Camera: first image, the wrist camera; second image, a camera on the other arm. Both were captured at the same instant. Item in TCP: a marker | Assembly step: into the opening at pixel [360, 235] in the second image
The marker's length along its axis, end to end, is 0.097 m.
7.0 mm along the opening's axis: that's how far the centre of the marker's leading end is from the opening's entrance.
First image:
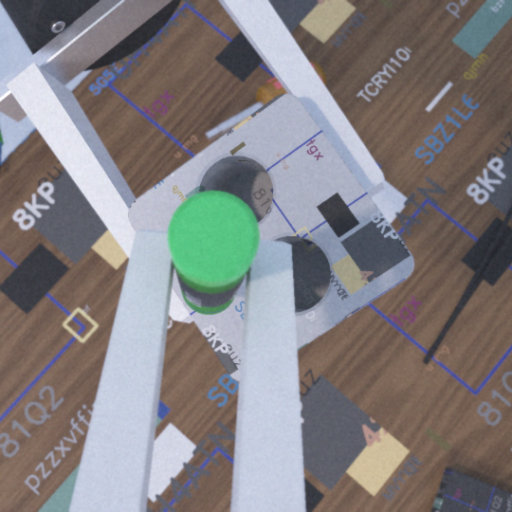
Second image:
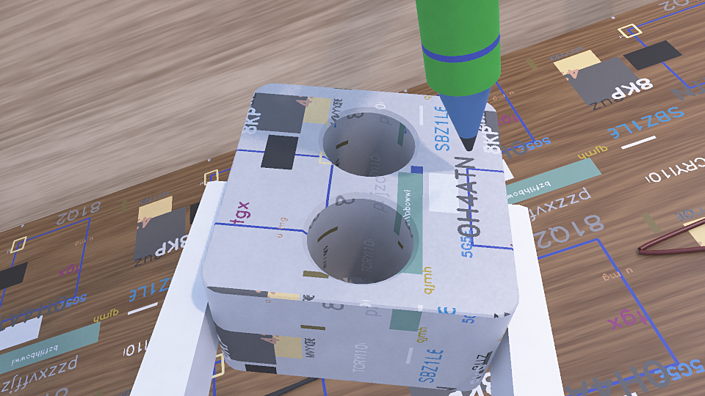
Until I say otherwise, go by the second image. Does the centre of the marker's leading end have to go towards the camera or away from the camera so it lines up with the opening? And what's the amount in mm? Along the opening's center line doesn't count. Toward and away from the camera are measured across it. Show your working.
Leading end at (469, 149), opening at (360, 235)
Gap along the axis ≈ 7.0 mm
Pushed straight in, it lands at (463, 172)
Its miss has a component of 80.5 px away from the camera
Scale that way ≈ 3.59 px/mm
Offset = 80.5 / 3.59 = 22.4 mm
Answer: 22.4 mm towards
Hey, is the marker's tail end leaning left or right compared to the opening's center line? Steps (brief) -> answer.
Leading end at (469, 149)
30 mm back along its center line: (458, 22)
If it were straight, that would be at (501, 24)
The difference has a component of 42.1 px left
At about 5.83 px/mm, that's 42.1 / 5.83 = 7.2 mm
Its tail end leans asin(7.2 / 30) = 14° that way, so its leading end points right
Answer: Left
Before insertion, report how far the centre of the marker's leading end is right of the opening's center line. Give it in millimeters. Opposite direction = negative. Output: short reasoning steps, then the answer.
Leading end at (469, 149), opening at (360, 235)
Gap along the axis ≈ 7.0 mm
Pushed straight in, it lands at (463, 172)
Its miss has a component of 89.8 px right
Scale that way ≈ 4.81 px/mm
Offset = 89.8 / 4.81 = 18.7 mm
Answer: 18.7
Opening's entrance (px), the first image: (235, 192)
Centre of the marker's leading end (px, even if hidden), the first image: (208, 294)
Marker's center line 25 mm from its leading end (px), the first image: (209, 284)
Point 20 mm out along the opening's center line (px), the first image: (221, 184)
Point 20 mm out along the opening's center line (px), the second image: (365, 165)
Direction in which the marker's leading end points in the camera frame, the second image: [0.20, 0.68, 0.70]
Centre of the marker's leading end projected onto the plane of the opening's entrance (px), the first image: (213, 293)
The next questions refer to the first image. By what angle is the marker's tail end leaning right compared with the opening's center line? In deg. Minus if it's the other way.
12
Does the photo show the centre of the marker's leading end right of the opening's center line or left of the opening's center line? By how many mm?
6.3 mm left
